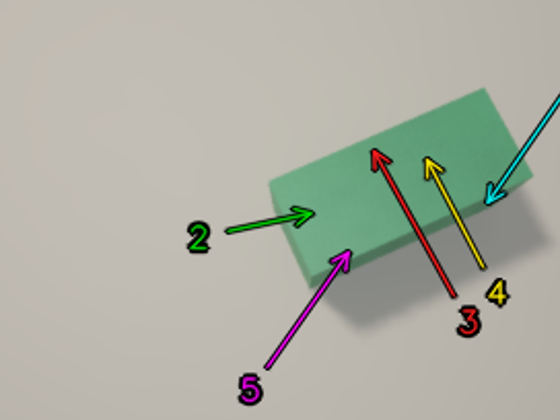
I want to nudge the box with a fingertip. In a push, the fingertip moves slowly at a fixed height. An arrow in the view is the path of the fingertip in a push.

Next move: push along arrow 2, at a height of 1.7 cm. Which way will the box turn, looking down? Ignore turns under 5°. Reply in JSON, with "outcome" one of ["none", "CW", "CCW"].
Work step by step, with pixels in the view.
The push goes from (227, 231) to (311, 213).
In the view, it goes mostly right.
The center of mass is at (391, 195).
The push's line passes through the center of mass.
Pushing right, through the center of mass, slides it with almost no turn.
Answer: {"outcome": "none"}
